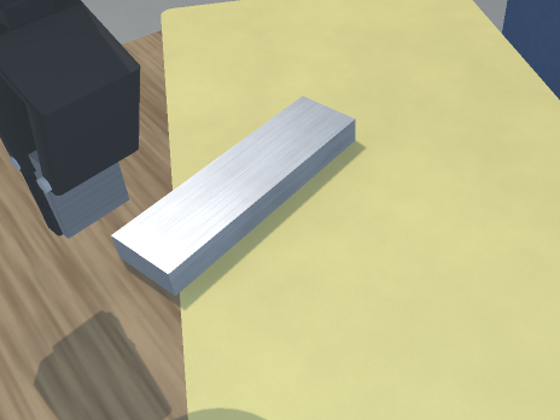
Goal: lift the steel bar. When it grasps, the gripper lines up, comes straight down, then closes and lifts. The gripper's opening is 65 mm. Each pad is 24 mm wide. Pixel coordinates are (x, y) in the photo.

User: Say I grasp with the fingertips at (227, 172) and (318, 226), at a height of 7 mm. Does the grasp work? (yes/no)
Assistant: no
